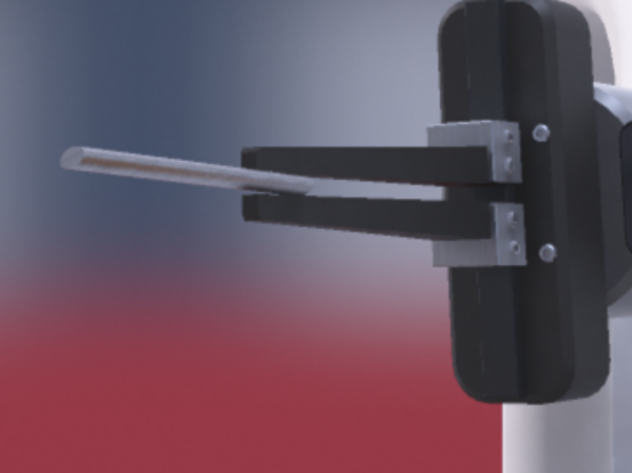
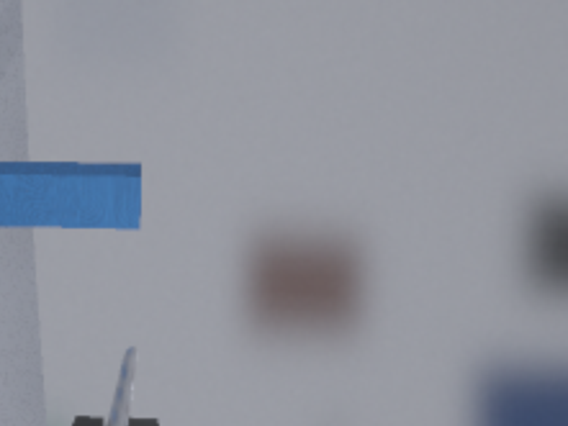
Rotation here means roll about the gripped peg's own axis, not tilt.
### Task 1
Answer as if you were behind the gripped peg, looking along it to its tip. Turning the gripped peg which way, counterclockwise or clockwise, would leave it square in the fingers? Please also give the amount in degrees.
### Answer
19° counterclockwise
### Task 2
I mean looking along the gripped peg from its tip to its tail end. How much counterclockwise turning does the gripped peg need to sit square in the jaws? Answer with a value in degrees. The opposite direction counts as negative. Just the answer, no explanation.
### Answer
-19
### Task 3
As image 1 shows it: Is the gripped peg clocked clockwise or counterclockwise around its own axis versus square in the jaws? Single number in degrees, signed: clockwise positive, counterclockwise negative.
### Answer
-19
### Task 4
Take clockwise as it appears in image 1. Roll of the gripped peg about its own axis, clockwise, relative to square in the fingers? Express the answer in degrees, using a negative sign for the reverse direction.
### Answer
-19
